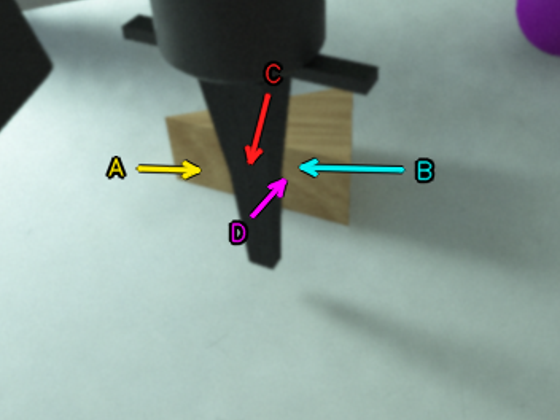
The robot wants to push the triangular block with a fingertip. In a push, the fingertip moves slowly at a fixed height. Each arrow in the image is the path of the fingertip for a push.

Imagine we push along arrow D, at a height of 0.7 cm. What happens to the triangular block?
It slides along with almost no turn.
